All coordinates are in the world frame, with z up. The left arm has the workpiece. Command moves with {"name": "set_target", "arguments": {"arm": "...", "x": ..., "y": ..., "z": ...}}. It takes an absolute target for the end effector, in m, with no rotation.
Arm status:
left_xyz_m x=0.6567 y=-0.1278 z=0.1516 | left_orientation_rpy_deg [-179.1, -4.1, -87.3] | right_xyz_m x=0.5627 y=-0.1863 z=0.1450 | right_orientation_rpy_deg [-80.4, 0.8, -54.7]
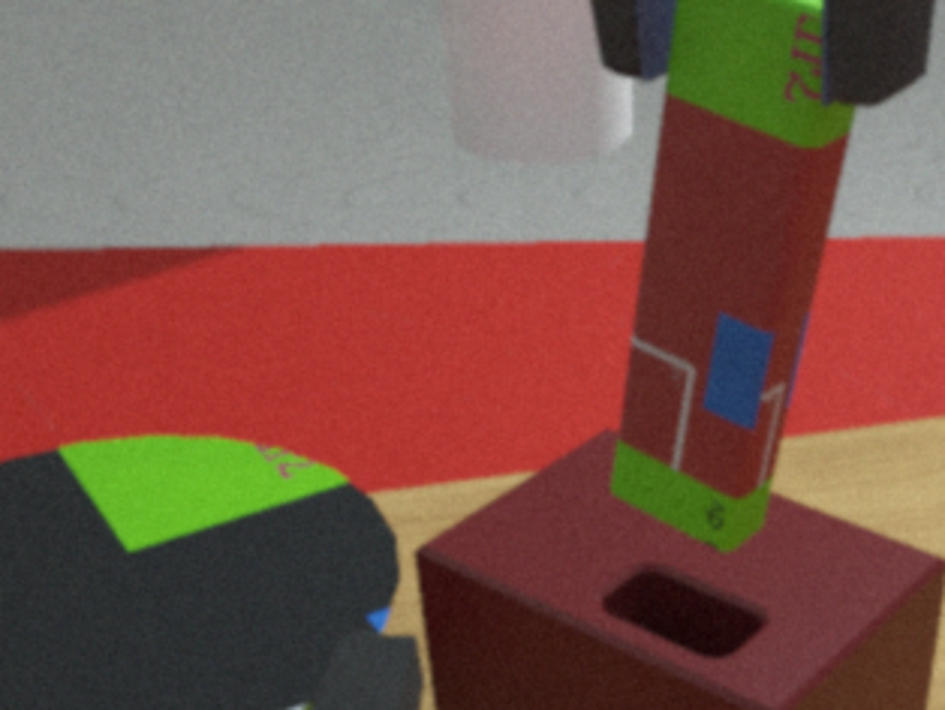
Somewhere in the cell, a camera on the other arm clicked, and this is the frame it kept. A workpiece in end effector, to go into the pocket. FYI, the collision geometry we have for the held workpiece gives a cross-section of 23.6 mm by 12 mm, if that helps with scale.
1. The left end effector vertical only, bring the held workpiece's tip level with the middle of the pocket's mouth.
{"name": "set_target", "arguments": {"arm": "left", "x": 0.6567, "y": -0.1278, "z": 0.1313}}
